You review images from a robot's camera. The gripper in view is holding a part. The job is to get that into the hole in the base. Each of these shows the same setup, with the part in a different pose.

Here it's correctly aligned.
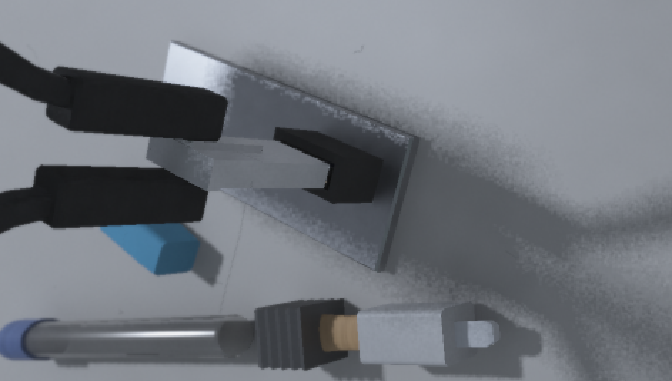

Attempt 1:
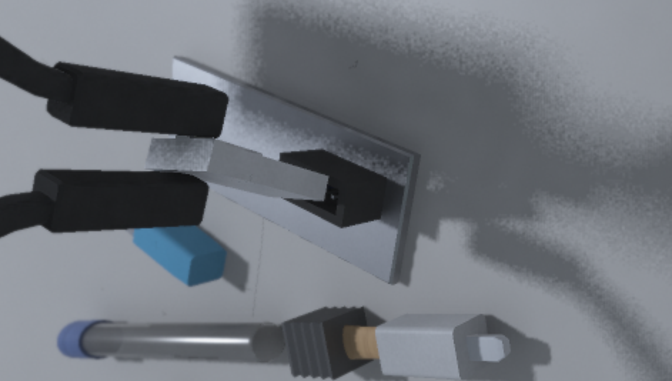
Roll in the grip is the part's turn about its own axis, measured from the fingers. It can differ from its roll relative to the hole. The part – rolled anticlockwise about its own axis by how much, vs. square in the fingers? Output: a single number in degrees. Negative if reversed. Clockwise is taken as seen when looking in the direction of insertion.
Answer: 17

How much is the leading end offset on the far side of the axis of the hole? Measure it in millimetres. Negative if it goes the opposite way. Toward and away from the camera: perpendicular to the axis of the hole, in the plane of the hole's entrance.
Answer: -1.6

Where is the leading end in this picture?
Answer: [299, 187]

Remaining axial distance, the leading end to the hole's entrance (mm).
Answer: 3.5 mm

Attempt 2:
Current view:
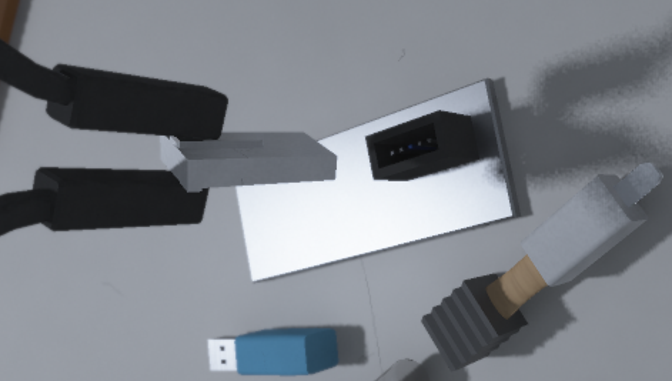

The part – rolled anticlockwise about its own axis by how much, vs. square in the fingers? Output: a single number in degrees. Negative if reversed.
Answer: -2

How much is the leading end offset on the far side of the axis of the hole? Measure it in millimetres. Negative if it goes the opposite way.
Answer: 10.9

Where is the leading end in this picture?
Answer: [320, 155]

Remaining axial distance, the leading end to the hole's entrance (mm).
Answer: 11.8 mm

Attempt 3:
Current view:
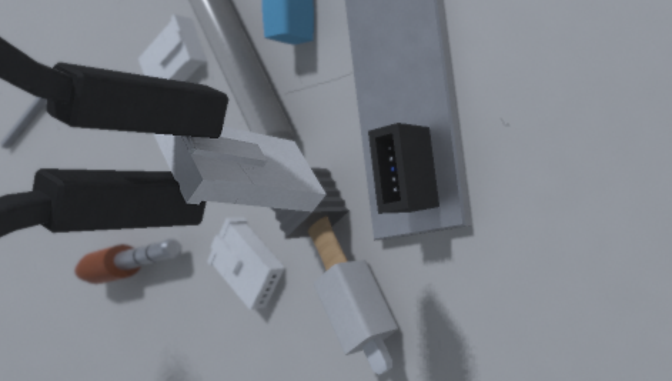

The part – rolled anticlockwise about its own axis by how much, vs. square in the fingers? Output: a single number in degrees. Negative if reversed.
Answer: -26

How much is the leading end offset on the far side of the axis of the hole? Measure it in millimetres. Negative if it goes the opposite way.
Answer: -0.6

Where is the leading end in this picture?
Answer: [304, 176]

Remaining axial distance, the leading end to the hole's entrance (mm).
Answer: 23.3 mm

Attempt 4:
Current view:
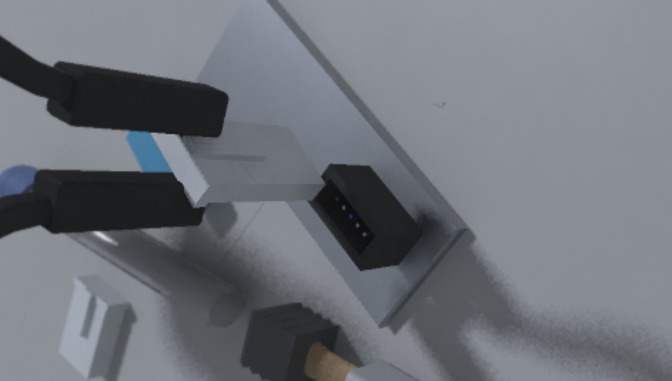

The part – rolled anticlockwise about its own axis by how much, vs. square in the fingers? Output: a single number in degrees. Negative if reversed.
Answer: -30

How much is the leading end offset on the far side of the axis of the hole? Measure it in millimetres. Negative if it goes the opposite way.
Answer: 11.5

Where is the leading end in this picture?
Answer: [301, 163]

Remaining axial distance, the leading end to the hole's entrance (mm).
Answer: 0.2 mm

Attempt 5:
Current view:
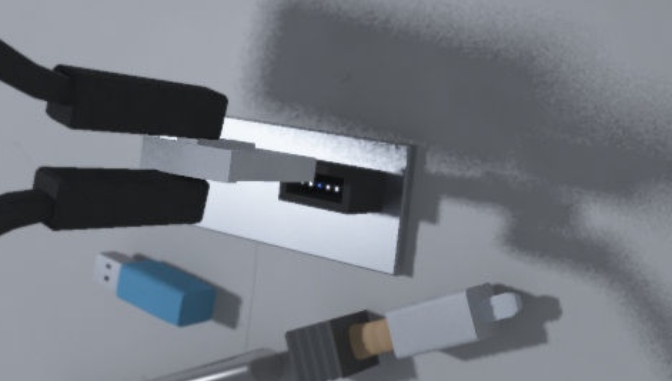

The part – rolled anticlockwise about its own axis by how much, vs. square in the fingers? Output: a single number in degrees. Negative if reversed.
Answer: 10

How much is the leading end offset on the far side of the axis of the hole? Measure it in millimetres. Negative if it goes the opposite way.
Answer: -0.8

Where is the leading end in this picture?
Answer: [282, 164]

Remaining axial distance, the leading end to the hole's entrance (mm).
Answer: 9.3 mm

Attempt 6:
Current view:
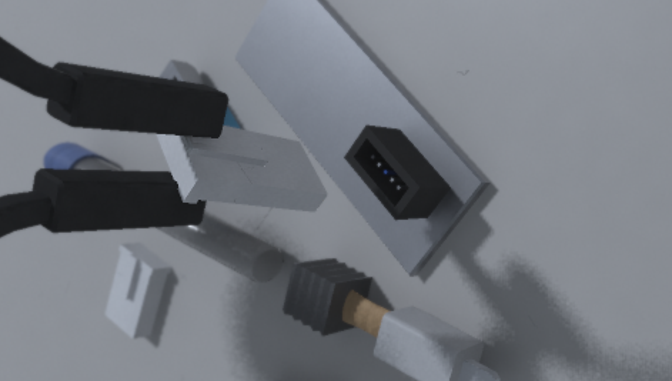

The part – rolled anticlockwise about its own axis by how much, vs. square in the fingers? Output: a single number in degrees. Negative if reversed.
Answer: -26

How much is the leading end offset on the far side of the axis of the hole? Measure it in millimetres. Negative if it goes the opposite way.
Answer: 5.6

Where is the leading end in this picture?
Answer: [308, 176]

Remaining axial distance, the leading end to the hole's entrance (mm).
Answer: 14.2 mm

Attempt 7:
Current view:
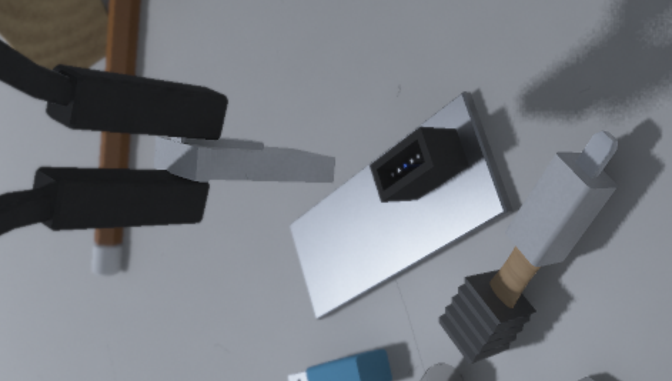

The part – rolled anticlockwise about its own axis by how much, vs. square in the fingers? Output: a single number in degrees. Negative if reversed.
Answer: 10

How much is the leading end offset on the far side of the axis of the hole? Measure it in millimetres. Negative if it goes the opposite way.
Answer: -0.1

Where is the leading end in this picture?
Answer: [313, 165]

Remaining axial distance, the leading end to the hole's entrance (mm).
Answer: 21.3 mm
